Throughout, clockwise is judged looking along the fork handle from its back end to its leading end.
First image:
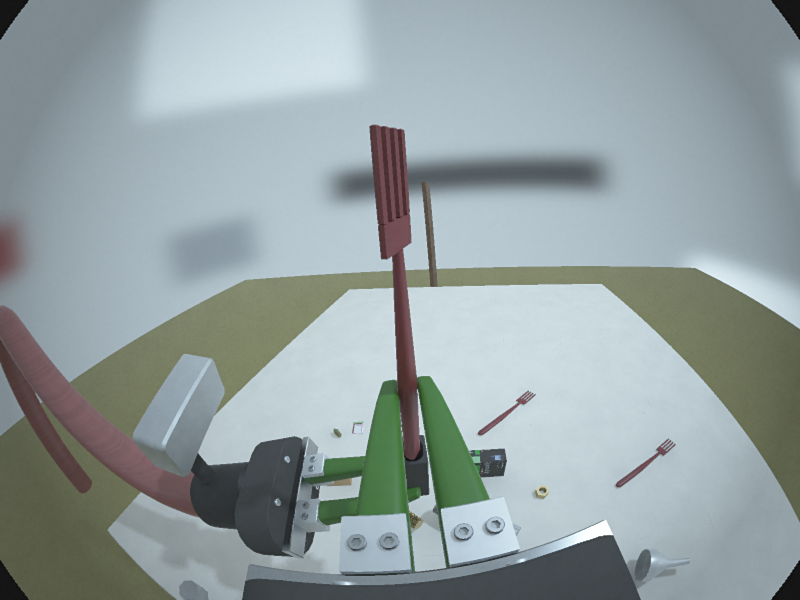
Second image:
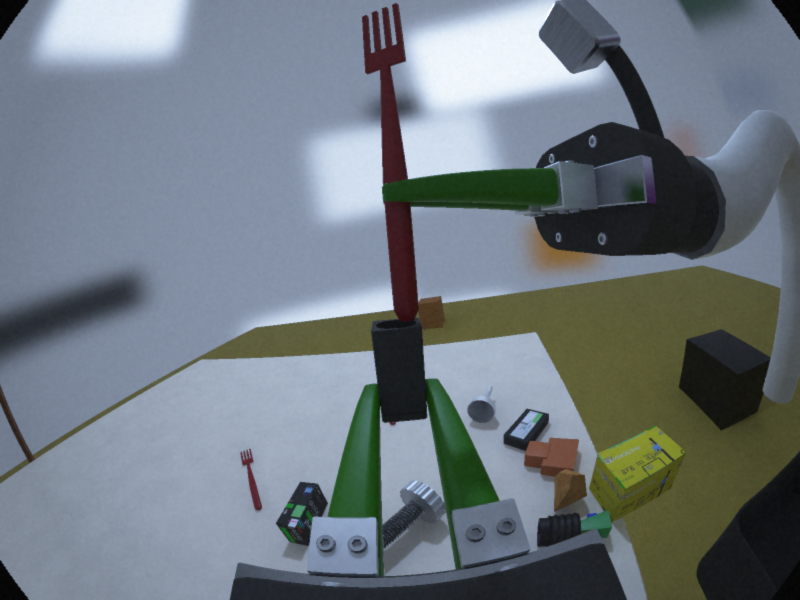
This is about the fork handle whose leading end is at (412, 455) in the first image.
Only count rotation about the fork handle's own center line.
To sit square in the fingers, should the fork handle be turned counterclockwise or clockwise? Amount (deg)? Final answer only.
28 degrees counterclockwise
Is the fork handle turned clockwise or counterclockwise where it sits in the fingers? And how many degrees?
28 degrees clockwise
